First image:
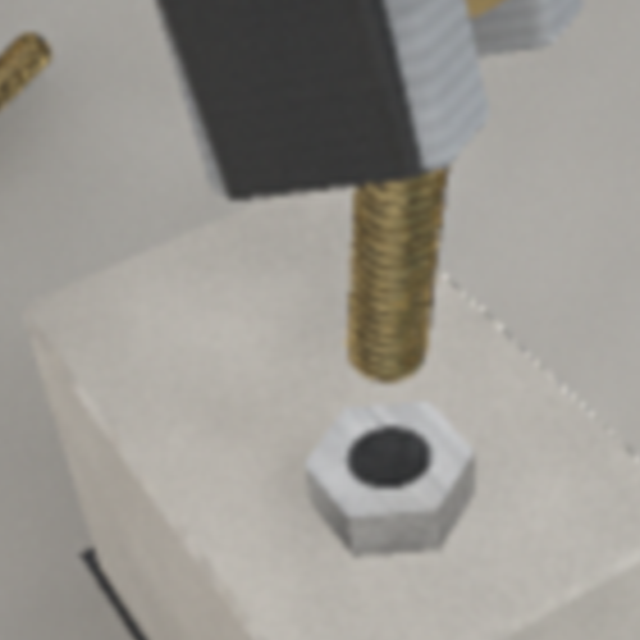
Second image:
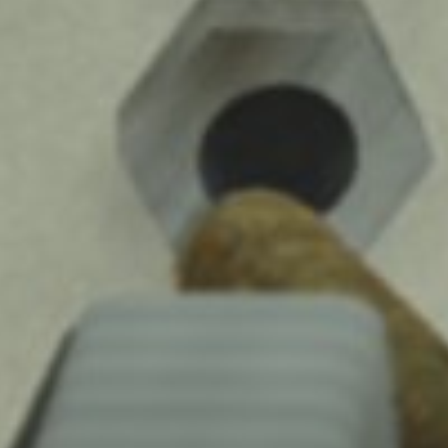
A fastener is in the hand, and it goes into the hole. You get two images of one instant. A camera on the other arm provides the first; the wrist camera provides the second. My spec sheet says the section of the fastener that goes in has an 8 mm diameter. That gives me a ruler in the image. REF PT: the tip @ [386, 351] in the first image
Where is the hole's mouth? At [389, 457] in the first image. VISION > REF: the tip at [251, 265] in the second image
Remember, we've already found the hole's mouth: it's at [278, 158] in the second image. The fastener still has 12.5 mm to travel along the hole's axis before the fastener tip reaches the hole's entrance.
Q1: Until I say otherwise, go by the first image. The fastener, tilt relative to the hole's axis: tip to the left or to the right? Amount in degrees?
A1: 5.8° left
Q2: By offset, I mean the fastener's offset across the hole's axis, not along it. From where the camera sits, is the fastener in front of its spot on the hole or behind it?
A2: behind
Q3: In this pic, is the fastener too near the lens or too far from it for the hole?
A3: Too far
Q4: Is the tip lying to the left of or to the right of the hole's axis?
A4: right
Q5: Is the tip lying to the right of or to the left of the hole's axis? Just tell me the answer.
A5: right
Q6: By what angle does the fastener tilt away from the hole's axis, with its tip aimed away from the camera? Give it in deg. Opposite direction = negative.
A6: 12.3
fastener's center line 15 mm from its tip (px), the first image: [394, 254]
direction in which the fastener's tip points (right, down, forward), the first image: [-0.04, 0.56, 0.83]
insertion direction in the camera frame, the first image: [0.08, 0.71, 0.70]
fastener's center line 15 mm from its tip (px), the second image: [322, 349]
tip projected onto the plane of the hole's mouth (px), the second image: [237, 164]
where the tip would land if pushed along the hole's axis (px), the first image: [395, 441]
